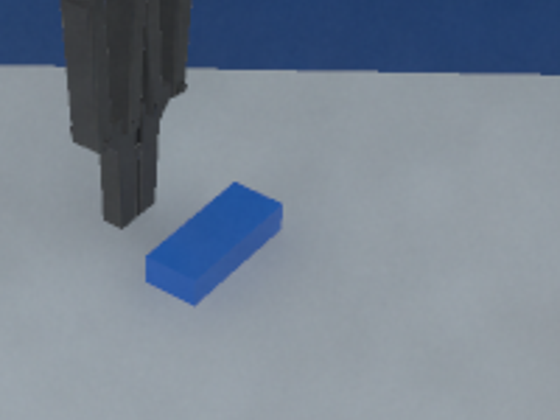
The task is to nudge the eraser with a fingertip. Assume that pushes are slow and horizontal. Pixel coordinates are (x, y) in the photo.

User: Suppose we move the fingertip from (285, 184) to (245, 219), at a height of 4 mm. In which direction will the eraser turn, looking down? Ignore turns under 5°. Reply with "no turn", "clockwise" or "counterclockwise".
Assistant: no turn
